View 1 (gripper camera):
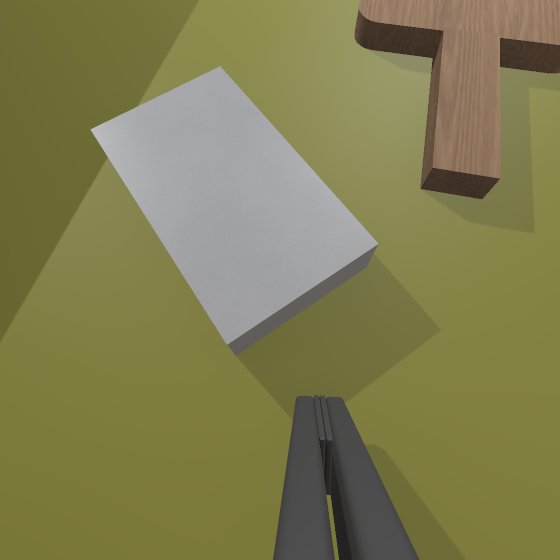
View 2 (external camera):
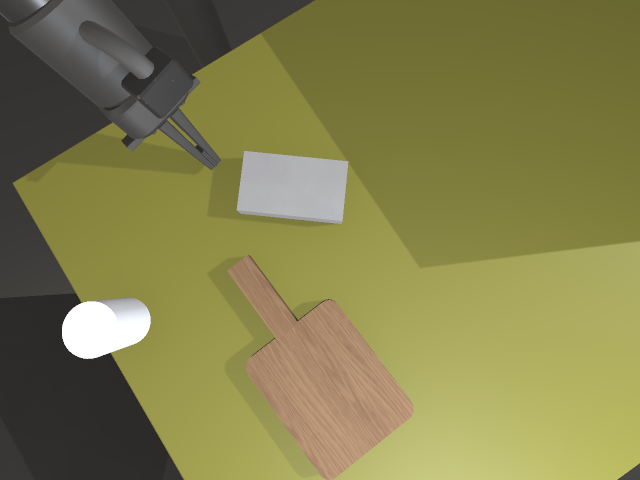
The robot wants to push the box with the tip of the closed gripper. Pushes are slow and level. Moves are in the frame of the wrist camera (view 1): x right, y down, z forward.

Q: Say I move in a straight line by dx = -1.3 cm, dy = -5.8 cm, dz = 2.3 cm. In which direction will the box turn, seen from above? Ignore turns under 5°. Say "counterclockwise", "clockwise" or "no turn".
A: counterclockwise

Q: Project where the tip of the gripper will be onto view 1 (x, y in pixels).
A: (279, 245)
